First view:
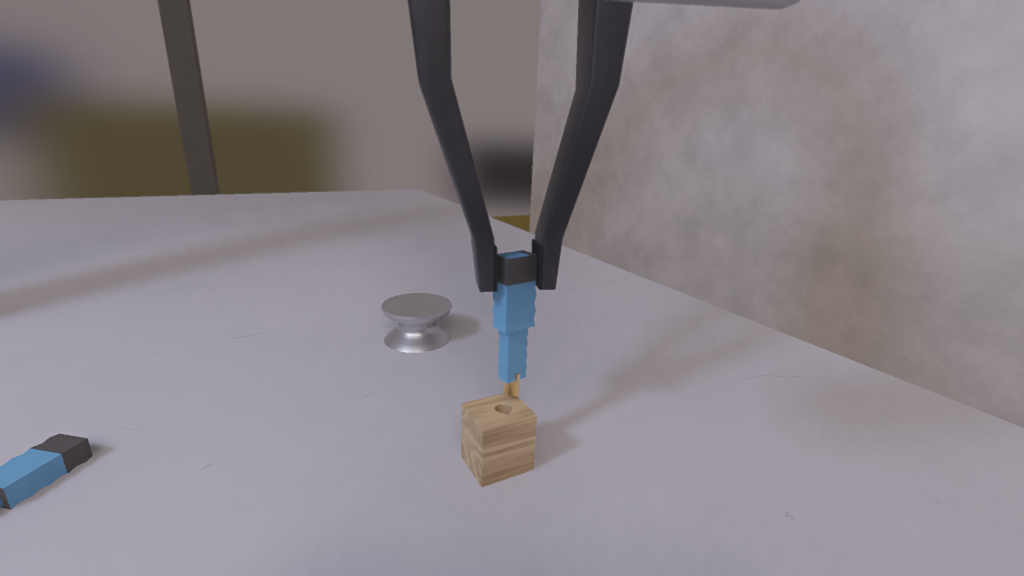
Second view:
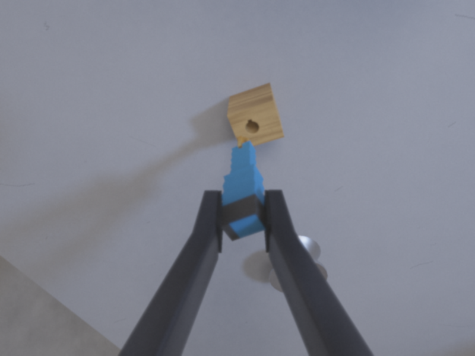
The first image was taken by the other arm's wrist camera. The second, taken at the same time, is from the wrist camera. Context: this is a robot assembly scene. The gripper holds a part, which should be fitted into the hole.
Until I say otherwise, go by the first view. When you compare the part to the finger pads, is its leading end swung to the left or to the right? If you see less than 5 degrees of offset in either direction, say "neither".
neither
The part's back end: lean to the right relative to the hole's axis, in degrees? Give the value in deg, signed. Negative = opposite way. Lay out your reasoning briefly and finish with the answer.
Leading end at (511, 392)
50 mm back along its center line: (515, 271)
If it were straight, that would be at (516, 272)
The difference has a component of 1.3 px to the left
At about 2.72 px/mm, that's 1.3 / 2.72 = 0.5 mm
Its back end leans asin(0.5 / 50) = 1° that way, so its leading end points to the right
Answer: -1
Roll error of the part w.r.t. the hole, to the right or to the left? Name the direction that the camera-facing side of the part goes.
right
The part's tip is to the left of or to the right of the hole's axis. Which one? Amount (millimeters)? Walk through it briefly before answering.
Leading end at (511, 392), hole at (503, 408)
Gap along the axis ≈ 3.1 mm
Pushed straight in, it lands at (511, 398)
Its miss has a component of 7.2 px to the right
Scale that way ≈ 2.53 px/mm
Offset = 7.2 / 2.53 = 2.8 mm
Answer: 2.8 mm right
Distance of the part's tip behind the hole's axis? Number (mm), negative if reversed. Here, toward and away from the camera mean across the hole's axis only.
6.9
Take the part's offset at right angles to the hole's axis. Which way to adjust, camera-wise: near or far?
Near.
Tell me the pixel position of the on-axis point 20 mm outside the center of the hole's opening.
(505, 361)
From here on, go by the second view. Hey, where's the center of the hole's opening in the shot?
(252, 127)
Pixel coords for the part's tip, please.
(243, 142)
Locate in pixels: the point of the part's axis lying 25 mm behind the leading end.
(243, 172)
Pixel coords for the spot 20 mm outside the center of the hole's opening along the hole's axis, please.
(252, 148)
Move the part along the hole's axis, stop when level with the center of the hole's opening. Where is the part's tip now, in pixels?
(243, 139)
